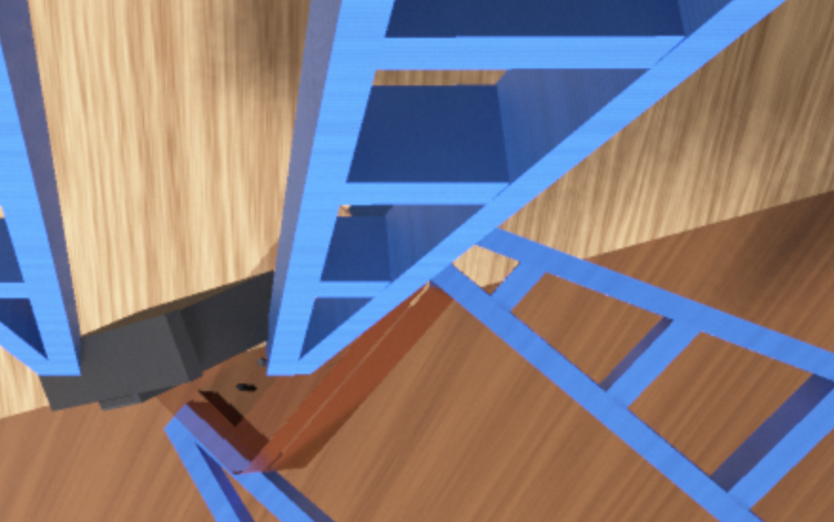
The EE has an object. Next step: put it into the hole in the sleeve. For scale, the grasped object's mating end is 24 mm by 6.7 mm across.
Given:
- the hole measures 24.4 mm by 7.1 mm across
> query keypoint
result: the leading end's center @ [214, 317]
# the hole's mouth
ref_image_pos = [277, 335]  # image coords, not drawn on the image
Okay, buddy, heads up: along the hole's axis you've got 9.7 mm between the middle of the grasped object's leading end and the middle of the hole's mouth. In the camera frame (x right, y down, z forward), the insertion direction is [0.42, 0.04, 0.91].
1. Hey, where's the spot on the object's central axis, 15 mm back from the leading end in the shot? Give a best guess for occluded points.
[120, 359]

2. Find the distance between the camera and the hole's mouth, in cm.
14.3 cm

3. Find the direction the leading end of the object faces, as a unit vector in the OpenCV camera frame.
[0.71, -0.34, 0.62]

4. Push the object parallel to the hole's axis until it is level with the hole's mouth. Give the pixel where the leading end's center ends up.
[243, 324]

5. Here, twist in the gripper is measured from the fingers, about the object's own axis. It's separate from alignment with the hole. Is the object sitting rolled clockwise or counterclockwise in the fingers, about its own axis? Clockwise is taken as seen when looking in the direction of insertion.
Counterclockwise

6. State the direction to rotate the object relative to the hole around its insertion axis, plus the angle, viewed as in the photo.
counterclockwise, 36°

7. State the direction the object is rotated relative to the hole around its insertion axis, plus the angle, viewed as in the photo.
clockwise, 36°

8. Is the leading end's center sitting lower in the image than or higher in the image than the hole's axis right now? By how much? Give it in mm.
0 mm

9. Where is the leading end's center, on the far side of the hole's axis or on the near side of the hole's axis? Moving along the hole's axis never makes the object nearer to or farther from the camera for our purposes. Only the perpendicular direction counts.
Far side

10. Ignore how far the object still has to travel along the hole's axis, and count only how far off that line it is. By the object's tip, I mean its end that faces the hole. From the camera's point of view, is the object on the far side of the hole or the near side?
The far side

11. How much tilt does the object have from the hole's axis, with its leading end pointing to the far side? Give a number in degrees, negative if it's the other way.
-19

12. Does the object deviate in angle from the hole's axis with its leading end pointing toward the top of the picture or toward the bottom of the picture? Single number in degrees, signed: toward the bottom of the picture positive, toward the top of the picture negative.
-27

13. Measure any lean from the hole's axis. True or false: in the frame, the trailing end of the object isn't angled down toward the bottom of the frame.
False
